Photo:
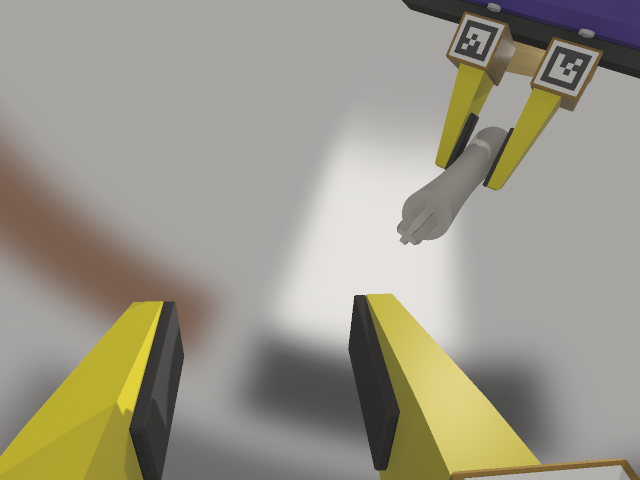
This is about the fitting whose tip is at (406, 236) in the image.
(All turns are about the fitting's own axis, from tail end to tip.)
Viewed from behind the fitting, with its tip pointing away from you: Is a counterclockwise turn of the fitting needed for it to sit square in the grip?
No
